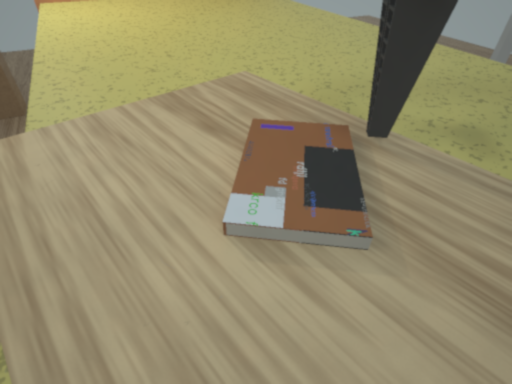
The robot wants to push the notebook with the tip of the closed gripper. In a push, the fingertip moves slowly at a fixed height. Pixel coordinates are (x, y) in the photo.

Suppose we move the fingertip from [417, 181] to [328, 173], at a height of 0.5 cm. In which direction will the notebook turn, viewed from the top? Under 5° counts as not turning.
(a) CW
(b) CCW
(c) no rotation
c
